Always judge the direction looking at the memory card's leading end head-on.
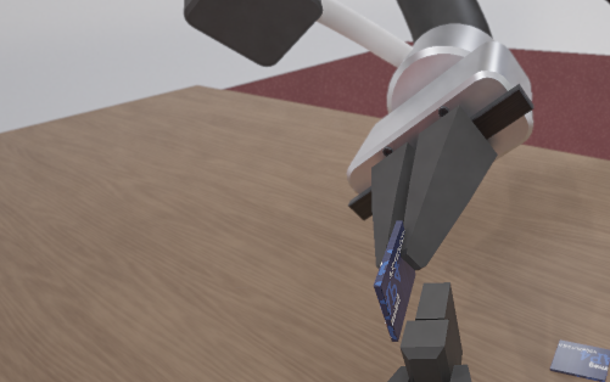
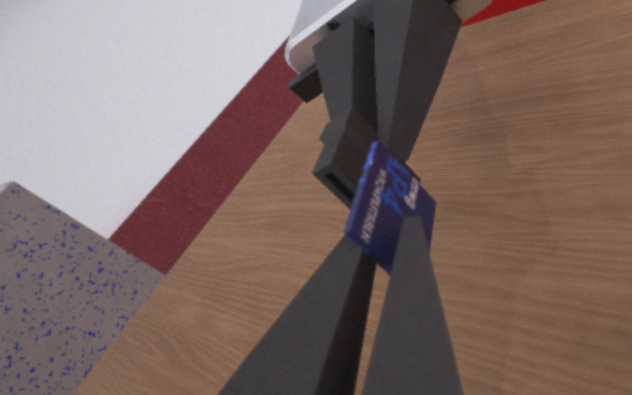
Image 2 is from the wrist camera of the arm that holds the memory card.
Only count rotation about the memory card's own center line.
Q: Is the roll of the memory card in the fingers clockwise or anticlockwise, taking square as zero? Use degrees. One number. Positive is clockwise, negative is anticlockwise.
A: 31
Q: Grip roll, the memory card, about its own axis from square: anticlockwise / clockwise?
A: clockwise
